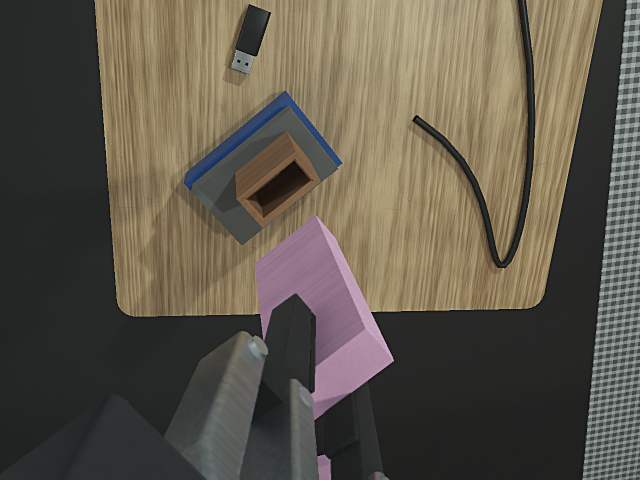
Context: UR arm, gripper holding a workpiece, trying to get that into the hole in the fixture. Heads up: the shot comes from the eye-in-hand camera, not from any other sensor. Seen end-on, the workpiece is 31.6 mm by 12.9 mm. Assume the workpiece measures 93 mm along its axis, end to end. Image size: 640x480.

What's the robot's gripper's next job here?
It's lined up and straight, so guide it straight in.

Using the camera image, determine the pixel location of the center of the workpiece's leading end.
[294, 250]

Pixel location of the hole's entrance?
[278, 190]

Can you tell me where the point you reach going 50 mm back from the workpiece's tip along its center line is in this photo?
[311, 306]

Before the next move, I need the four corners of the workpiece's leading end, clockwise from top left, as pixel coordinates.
[254, 263], [315, 214], [335, 237], [274, 285]

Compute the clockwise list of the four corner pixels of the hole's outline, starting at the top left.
[246, 199], [294, 161], [311, 180], [263, 218]

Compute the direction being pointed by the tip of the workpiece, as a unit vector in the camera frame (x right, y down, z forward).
[-0.14, -0.35, 0.92]

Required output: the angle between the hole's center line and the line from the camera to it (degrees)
17°

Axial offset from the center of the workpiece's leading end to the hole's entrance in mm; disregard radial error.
86.3 mm

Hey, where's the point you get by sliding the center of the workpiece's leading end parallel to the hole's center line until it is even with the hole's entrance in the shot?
[278, 190]
